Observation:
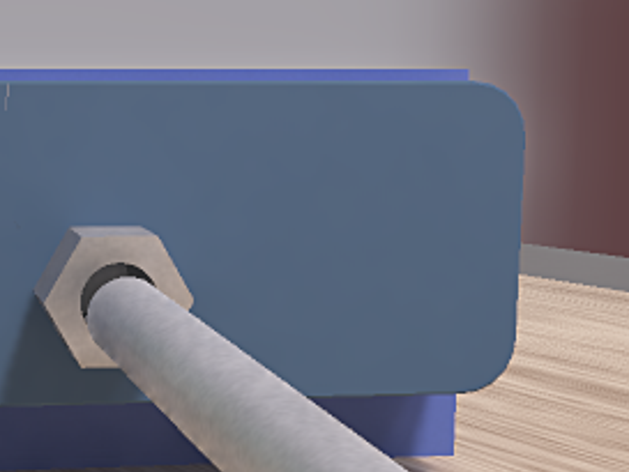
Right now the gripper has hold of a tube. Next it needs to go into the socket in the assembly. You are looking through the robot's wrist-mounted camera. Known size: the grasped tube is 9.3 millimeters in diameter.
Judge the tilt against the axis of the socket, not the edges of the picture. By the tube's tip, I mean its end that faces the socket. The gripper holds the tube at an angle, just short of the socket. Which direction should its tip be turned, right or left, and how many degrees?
Right, 4 degrees
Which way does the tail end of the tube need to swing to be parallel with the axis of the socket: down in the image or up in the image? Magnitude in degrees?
Up, 3°
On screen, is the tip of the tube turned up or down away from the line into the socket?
up
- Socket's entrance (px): (119, 302)
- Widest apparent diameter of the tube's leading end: 81 px
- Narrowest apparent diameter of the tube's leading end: 76 px
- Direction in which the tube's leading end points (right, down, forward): [-0.19, -0.18, 0.96]
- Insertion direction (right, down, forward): [-0.12, -0.13, 0.98]
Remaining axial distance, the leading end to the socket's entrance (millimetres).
Unclear from nearly end-on: roughly 0 to 18 mm. A side view would settle it.
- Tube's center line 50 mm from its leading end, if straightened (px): (241, 420)
